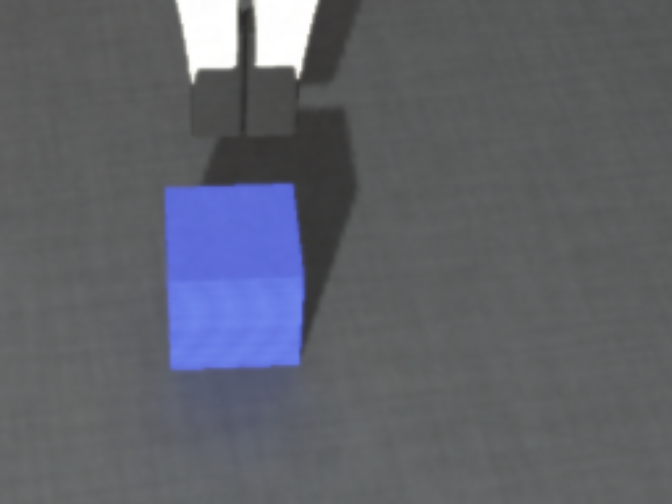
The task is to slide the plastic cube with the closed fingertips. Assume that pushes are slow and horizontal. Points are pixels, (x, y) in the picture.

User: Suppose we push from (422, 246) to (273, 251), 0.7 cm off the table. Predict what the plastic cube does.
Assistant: It slides, and turns counterclockwise by about 30° (seen from above).
